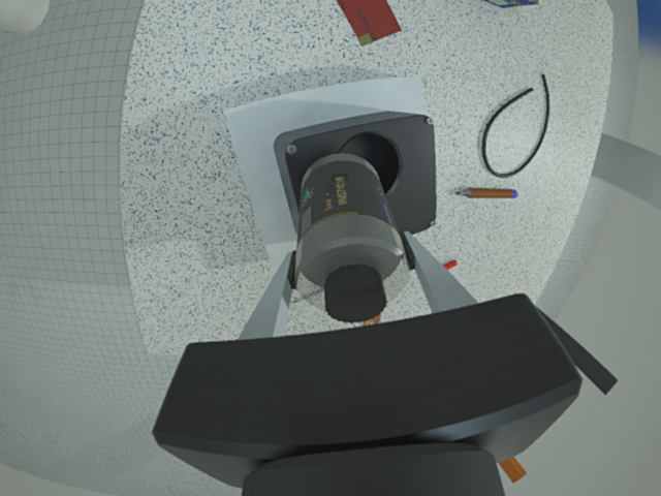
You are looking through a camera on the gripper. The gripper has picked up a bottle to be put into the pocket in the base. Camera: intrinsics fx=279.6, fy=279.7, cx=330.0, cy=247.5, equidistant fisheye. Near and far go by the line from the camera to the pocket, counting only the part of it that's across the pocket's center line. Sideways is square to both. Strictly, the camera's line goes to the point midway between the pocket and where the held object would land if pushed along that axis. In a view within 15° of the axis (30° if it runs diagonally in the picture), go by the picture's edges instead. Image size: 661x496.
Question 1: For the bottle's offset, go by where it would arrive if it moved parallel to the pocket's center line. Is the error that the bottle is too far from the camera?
No
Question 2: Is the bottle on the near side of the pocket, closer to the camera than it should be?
Yes
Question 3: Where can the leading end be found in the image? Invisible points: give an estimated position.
(340, 187)
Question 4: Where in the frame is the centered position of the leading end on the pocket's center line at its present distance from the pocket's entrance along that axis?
(377, 173)
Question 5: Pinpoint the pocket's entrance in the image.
(369, 169)
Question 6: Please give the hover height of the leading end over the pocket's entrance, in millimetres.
11.4 mm
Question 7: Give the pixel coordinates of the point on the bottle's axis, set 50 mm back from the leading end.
(347, 236)
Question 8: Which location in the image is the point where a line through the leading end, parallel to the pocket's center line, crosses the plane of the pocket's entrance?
(334, 183)
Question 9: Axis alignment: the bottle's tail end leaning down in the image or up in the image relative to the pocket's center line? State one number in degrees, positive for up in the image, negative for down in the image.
-20
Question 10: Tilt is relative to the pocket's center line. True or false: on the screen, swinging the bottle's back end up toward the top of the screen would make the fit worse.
False
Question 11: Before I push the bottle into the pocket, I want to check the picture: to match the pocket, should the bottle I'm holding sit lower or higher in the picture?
higher
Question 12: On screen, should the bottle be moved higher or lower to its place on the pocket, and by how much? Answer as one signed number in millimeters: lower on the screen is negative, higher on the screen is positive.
+21.6 mm
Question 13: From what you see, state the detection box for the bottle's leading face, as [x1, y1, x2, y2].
[304, 155, 376, 216]
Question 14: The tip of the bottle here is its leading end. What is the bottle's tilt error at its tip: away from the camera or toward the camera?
The tip is off by 7° away from the camera.
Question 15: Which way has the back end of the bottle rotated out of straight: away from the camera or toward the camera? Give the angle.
Toward the camera, 7°
